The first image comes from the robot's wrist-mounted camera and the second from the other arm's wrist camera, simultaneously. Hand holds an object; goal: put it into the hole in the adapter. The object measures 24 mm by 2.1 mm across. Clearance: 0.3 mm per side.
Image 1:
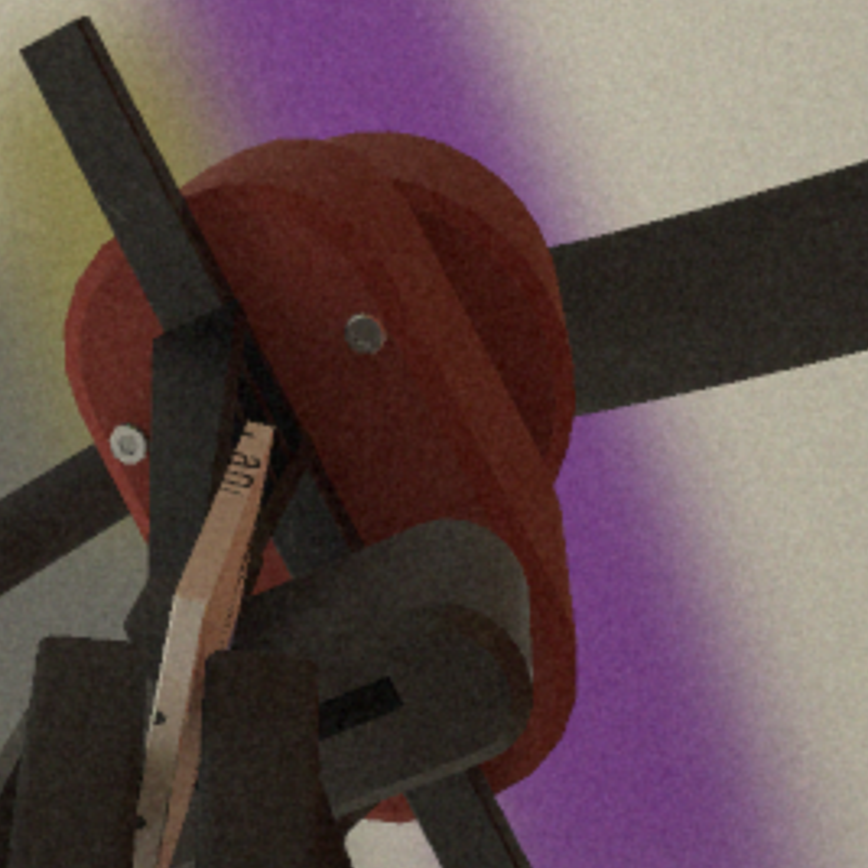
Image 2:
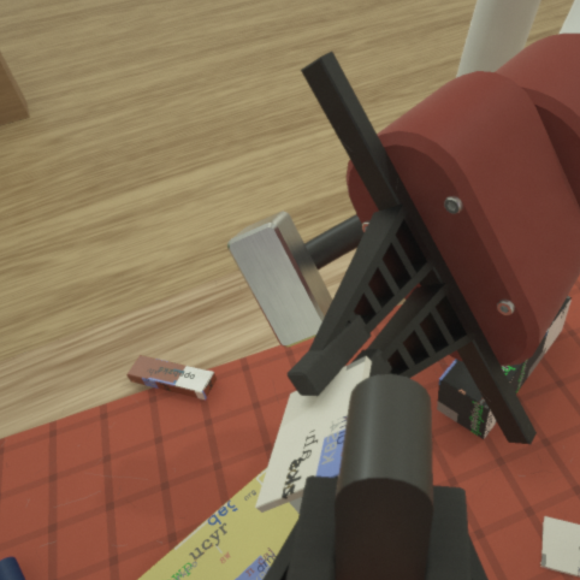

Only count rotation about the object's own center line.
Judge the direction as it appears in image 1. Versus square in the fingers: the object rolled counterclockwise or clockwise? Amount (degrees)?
clockwise, 7°
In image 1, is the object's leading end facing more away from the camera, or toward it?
away
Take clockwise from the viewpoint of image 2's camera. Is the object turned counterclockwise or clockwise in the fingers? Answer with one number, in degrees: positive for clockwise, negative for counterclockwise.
-7
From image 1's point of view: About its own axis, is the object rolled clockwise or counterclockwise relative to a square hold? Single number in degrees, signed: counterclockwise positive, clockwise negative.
-7
